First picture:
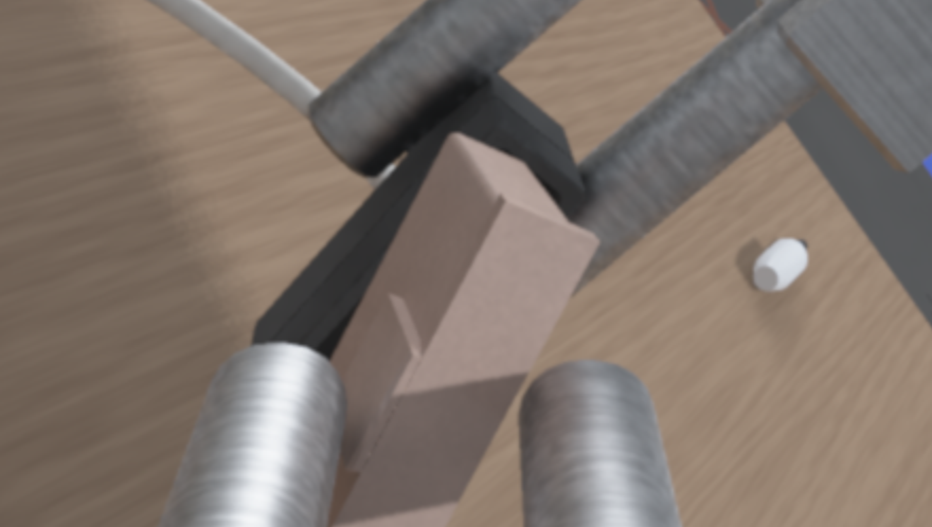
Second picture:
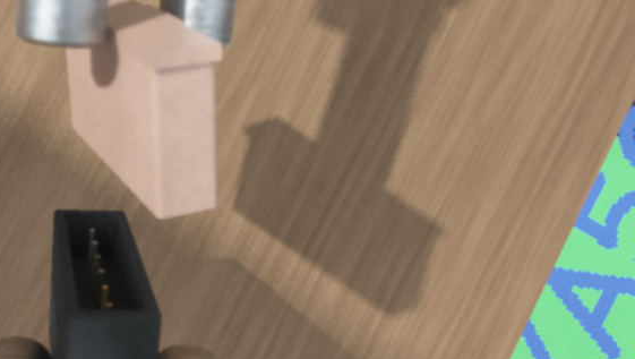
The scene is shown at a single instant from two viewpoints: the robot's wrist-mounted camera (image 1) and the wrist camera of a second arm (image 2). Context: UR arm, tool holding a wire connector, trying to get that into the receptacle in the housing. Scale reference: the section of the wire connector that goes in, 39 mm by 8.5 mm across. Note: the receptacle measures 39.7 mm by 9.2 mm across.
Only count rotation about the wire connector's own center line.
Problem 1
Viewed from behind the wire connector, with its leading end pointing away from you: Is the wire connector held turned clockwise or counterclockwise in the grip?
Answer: Clockwise
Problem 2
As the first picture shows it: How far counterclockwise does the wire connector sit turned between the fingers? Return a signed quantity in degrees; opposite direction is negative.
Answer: -24
